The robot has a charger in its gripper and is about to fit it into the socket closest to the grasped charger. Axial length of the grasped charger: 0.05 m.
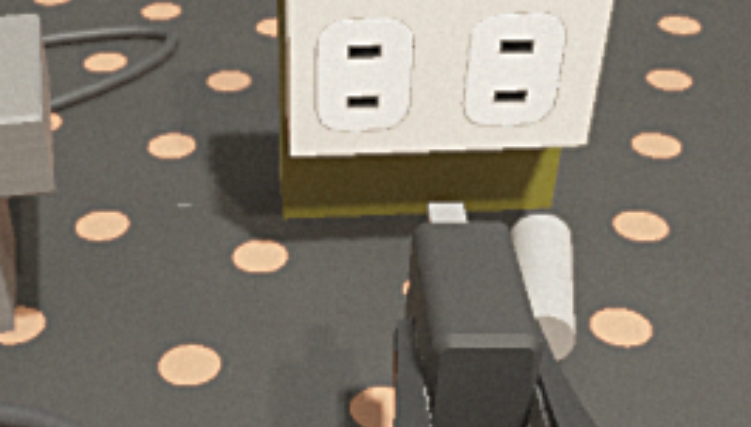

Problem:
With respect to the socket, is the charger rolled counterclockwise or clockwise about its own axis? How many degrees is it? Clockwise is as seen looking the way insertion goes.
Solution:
1 deg clockwise
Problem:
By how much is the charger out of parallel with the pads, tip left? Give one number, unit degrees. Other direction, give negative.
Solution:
0
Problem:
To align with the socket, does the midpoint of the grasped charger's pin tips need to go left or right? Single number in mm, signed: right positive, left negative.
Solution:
-7
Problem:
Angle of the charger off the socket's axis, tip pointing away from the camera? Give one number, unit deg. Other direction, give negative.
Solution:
+1
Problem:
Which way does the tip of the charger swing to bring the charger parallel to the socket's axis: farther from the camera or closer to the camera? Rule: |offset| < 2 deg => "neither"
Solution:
neither
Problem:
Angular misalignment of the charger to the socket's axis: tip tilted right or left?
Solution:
right
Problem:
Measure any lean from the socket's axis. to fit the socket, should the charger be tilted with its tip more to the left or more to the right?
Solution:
left
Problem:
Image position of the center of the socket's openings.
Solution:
(363, 77)
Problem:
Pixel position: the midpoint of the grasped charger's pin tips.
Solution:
(441, 235)
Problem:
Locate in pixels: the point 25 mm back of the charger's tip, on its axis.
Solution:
(457, 316)
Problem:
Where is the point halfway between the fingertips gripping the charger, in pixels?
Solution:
(463, 334)
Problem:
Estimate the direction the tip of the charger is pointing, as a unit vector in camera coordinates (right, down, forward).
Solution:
[0.00, -0.65, 0.76]
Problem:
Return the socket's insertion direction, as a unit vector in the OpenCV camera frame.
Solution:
[-0.05, -0.65, 0.76]
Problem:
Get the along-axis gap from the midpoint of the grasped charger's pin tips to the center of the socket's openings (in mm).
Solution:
67
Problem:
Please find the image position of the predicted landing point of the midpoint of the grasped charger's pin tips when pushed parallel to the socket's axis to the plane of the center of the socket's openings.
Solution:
(395, 76)
